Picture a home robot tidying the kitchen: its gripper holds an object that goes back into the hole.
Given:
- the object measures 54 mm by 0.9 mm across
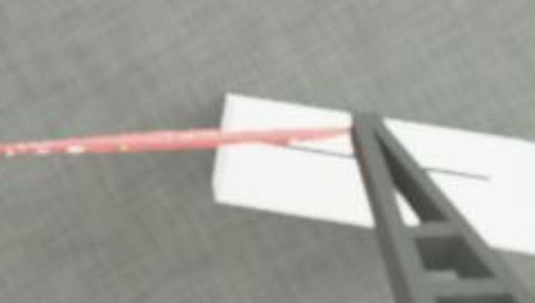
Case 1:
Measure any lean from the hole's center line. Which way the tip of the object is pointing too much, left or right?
It points too much to the right.

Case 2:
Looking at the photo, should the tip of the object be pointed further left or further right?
It should be pointed further left.

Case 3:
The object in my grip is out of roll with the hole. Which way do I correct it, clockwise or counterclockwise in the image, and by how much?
Clockwise, by 12°.

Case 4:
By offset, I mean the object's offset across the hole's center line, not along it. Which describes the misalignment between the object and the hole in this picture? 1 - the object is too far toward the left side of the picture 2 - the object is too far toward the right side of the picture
1

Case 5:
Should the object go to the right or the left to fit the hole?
It should go to the right.

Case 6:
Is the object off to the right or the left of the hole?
It's off to the left.

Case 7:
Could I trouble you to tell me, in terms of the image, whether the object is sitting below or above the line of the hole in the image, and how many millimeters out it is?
Above, 7.5 mm

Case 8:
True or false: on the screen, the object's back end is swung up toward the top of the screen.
True

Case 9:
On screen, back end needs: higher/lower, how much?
Lower, 2°

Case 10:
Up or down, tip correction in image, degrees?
Up 2°
